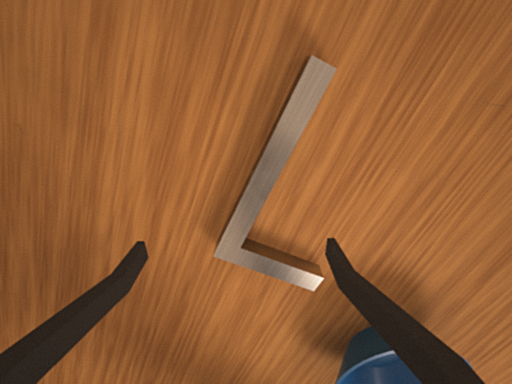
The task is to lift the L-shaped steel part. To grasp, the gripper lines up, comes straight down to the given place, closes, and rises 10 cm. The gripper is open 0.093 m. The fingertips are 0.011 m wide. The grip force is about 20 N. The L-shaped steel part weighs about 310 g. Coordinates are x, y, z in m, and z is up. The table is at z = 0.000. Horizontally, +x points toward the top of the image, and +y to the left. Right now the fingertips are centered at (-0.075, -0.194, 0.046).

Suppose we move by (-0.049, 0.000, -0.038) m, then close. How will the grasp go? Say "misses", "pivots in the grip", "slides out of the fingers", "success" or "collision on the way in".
collision on the way in

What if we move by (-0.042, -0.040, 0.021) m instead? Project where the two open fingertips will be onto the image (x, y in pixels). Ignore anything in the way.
(224, 340) and (403, 336)

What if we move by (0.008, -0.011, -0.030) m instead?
(181, 206) and (333, 204)

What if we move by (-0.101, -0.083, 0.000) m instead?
(294, 365) and (427, 363)
